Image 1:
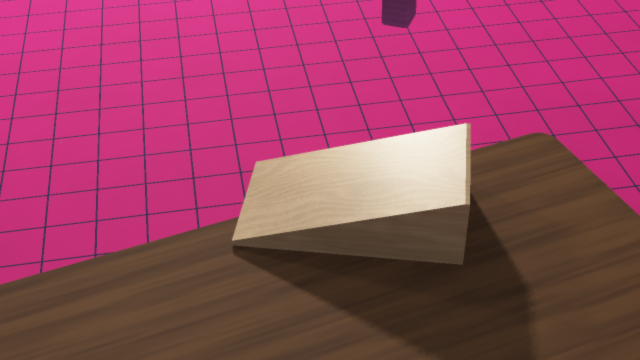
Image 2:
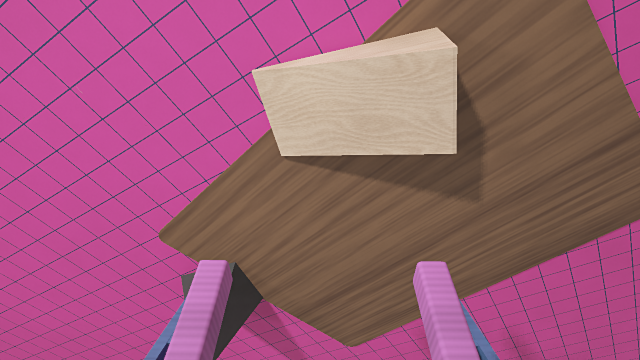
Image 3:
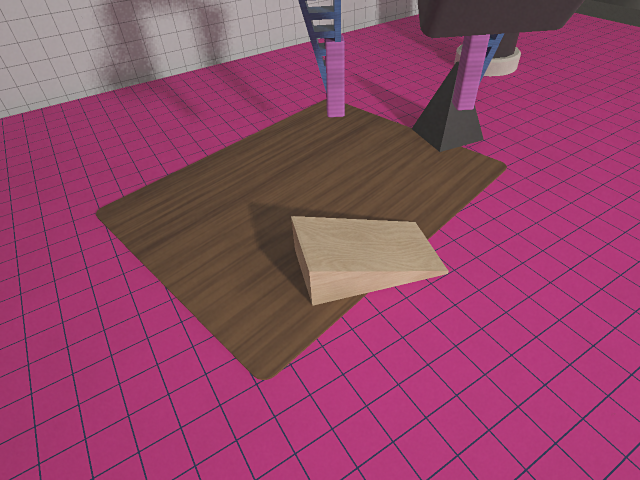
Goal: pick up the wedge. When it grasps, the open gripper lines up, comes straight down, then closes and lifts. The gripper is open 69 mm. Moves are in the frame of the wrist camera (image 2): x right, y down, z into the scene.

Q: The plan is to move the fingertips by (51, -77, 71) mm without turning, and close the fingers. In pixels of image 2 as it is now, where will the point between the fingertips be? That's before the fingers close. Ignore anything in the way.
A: (409, 107)

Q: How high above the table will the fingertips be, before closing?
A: 15 mm

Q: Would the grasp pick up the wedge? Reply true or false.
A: false

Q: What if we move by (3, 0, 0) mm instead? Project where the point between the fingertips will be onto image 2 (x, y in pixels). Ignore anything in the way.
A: (330, 271)

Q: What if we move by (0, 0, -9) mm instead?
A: (322, 277)

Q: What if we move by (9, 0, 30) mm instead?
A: (341, 253)

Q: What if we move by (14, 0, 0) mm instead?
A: (360, 271)

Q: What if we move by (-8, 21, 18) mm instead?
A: (304, 308)

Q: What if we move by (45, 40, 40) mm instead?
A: (413, 330)
